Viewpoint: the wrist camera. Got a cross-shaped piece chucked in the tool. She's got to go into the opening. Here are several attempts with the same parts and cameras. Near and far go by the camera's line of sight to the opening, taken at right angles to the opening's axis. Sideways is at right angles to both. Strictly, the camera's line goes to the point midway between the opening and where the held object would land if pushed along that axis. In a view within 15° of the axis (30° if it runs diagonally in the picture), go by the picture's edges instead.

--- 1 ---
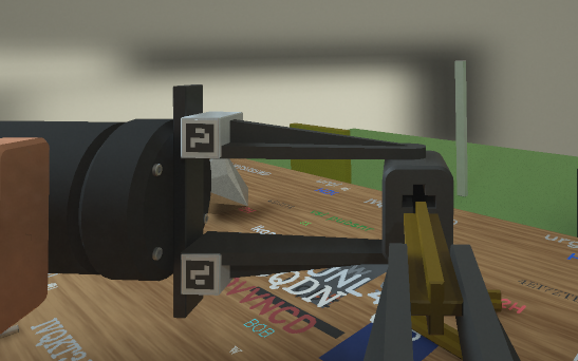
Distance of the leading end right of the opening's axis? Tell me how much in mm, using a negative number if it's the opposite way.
-0.5
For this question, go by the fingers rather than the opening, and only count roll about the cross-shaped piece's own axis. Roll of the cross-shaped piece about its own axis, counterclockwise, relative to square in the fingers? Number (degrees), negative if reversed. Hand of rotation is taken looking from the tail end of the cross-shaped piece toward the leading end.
0.0
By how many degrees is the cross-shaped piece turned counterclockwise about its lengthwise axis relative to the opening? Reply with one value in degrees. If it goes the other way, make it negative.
0.0
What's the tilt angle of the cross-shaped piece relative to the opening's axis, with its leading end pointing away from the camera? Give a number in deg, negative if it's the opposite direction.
0.0

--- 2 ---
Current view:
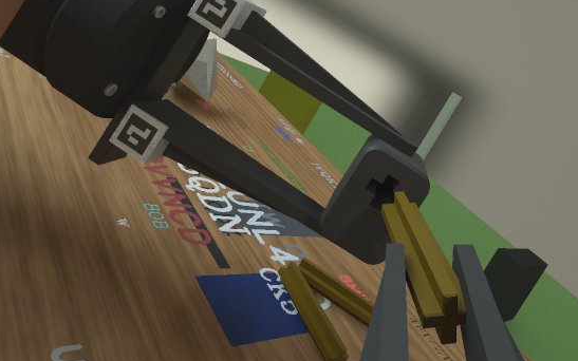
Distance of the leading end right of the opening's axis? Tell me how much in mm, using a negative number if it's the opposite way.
5.2
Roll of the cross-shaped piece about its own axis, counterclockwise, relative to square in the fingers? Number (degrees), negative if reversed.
-0.5
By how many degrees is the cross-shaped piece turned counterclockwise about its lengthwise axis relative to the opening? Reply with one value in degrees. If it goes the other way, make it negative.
32.3
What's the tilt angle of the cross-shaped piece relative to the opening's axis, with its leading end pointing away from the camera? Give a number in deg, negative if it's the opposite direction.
-5.6

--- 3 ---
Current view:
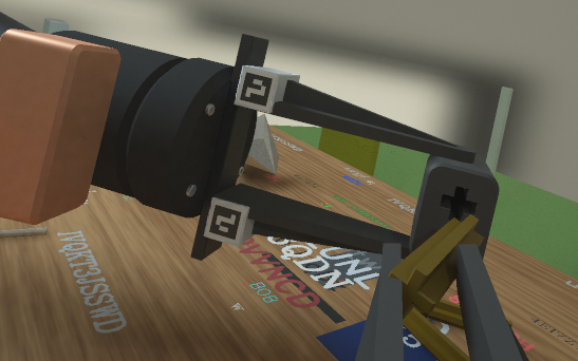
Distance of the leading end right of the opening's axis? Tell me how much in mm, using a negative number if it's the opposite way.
1.4
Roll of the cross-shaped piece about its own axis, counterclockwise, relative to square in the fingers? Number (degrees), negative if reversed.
-29.2
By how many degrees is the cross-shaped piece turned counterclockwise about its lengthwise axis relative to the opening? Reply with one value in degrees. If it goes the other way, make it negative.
-15.2
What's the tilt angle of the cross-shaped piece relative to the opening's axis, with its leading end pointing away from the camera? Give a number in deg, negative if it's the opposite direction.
7.1

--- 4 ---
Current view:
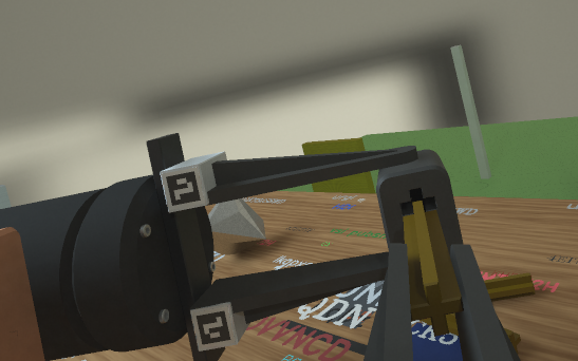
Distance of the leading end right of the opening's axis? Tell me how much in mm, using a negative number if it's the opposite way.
0.0
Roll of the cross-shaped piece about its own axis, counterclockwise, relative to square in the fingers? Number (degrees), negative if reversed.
12.2
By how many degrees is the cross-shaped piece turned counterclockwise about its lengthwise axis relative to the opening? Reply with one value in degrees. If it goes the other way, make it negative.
0.0
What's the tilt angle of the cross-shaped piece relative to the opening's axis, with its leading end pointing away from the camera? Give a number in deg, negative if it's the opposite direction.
-0.2

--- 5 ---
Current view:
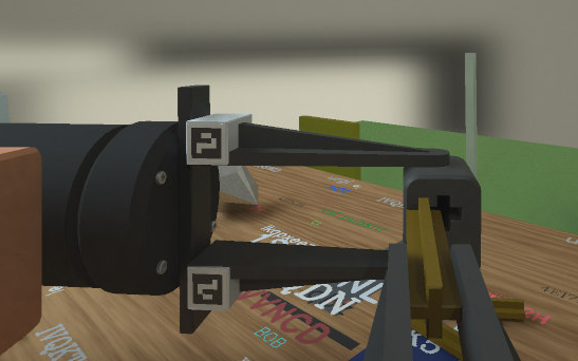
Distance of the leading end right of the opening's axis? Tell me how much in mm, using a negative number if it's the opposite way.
-7.2
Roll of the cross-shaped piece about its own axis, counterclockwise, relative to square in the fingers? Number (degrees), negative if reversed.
0.0
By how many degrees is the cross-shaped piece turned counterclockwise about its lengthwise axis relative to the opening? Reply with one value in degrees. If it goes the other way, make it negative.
0.0
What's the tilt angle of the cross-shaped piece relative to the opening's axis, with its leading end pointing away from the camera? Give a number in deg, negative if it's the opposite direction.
-1.0

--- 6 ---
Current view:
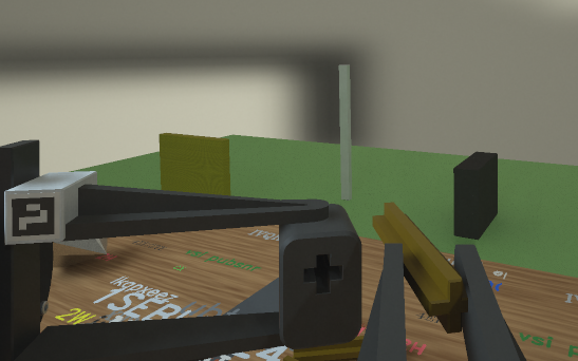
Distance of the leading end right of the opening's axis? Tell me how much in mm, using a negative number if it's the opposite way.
27.9
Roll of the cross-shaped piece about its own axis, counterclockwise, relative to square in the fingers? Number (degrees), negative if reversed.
0.0
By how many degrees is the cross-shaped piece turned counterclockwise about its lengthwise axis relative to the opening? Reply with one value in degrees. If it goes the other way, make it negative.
0.0
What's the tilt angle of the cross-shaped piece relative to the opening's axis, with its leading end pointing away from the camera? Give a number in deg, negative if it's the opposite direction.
-0.1

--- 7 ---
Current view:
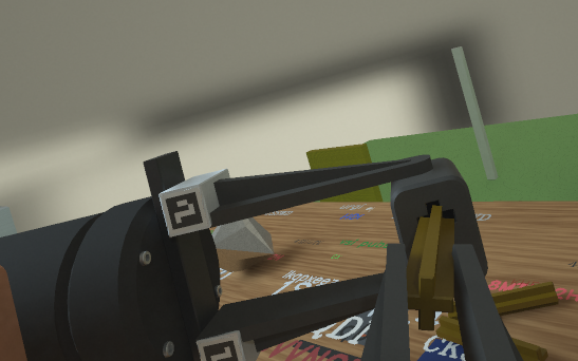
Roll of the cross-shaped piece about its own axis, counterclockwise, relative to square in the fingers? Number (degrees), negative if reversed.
-0.1
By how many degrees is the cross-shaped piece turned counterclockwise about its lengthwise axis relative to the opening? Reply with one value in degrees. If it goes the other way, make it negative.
-14.6
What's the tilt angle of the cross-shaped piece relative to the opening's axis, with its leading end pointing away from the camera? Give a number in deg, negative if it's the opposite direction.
3.8
